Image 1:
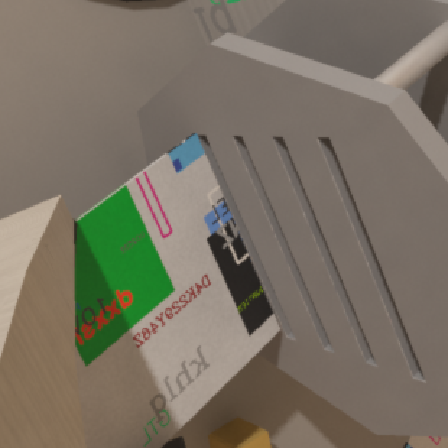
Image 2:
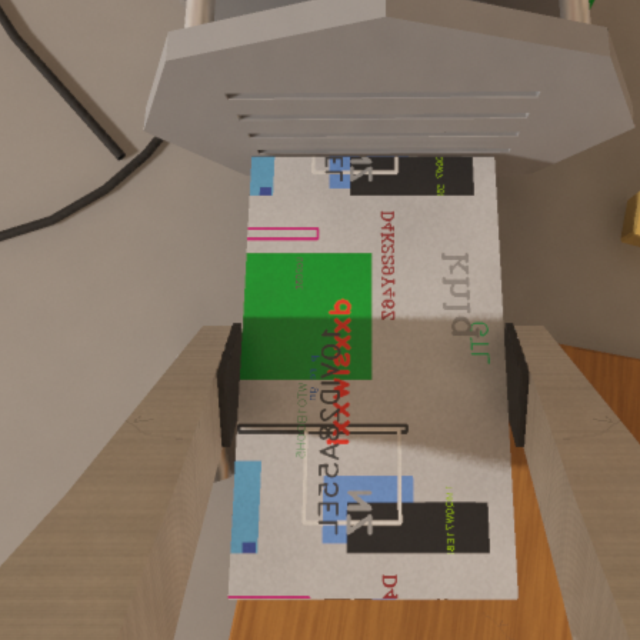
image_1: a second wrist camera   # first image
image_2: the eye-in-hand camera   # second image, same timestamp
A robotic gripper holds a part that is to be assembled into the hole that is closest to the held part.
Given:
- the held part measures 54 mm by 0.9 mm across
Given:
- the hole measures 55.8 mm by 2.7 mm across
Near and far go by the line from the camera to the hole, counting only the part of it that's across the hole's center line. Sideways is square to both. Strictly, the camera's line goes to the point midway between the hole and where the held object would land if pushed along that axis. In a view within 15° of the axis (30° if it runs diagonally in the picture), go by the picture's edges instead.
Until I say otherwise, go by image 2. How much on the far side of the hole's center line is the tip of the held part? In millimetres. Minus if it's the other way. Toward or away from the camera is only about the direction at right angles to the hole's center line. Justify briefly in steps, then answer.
Image 2: tip at (373, 156), hole at (383, 151)
Image 1: tip at (239, 234), hole at (248, 241)
Let g be the gap along the axis, d the offset away from image 2's camera, and s the offset to the right in image 2
s ≈ -2.3 mm
In image 2 it looks 1.2 mm out along the axis: 0.96 g + 0.29 d = 1.2
In image 1 it looks -2.3 mm across the axis (down is positive): -0.55 d + 0.83 s = -2.3
Solving: g = 1.0 mm, d = 0.7 mm
=> 0.7
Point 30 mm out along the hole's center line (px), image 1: (156, 321)
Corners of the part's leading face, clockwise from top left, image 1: (196, 138), (199, 138), (279, 324), (276, 323)
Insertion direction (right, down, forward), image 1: [0.74, -0.49, 0.46]
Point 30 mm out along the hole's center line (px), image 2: (384, 288)
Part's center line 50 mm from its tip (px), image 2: (373, 394)
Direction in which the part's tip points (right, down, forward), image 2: [0.00, -0.95, 0.32]
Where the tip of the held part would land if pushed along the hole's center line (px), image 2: (373, 152)
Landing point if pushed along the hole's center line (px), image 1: (242, 232)
